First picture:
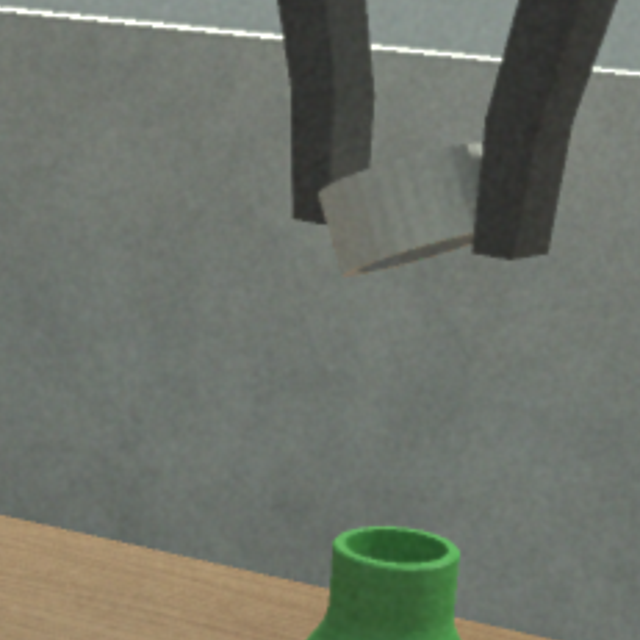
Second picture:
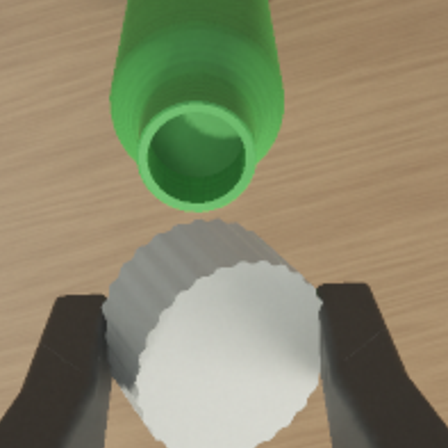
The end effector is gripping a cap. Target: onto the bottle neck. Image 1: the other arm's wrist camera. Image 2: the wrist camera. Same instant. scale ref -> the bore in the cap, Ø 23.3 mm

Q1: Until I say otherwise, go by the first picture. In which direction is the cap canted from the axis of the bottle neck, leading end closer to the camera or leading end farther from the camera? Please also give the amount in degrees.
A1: 14° closer
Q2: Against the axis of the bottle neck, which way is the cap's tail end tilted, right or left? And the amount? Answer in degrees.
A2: 21° left
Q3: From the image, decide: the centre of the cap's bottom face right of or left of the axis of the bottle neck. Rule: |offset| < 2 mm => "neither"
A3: neither
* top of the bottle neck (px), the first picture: x=396, y=546
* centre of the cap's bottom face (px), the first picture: x=425, y=252
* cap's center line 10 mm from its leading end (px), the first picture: x=408, y=191
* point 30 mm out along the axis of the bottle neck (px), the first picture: x=411, y=372
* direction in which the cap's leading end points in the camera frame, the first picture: [0.27, 0.96, 0.05]
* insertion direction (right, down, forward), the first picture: [-0.07, 0.95, 0.31]
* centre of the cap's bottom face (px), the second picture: x=192, y=312
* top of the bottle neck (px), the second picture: x=196, y=158
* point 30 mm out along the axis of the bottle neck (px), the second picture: x=195, y=240
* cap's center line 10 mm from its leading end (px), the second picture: x=224, y=348
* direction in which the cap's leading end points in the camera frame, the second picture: [-0.40, -0.23, 0.89]
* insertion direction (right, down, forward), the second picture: [0.02, -0.29, 0.96]
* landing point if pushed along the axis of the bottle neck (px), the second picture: x=194, y=160
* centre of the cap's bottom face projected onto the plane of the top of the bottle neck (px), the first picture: x=399, y=546
